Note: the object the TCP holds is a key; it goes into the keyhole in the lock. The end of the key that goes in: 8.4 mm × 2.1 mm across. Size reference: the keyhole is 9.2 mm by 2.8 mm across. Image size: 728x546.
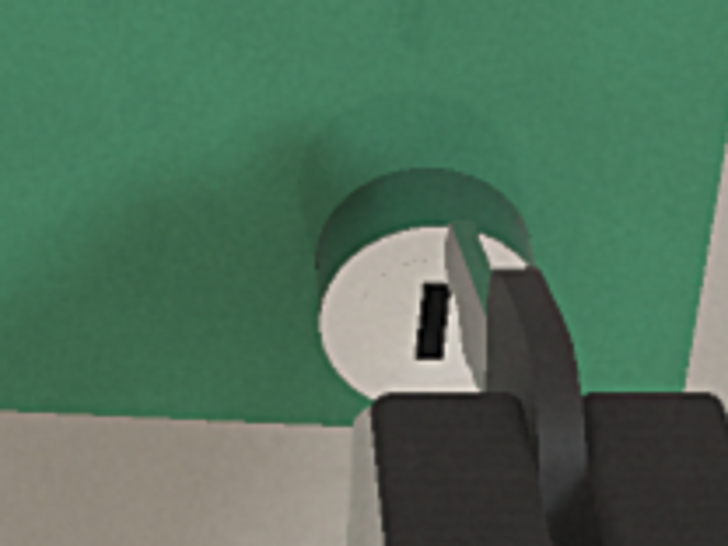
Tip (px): (456, 254)
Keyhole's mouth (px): (433, 321)
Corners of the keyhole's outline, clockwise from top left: (422, 281), (452, 282), (443, 360), (413, 359)
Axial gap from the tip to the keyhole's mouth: 4.9 mm
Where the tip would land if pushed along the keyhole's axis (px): (450, 222)
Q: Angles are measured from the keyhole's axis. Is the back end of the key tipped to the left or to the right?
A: right
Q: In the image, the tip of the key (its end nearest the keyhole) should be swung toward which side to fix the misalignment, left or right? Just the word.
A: right
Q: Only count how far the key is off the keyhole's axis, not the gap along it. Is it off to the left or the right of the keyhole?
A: right
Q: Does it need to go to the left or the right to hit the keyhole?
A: left
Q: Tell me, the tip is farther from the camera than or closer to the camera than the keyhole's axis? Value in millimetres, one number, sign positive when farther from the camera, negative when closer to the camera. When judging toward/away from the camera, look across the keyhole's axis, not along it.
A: -11.0
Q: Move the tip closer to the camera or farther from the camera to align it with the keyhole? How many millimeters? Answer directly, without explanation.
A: Farther, 11.0 mm
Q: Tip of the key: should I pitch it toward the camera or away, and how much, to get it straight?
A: Toward, 16°
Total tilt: 17°
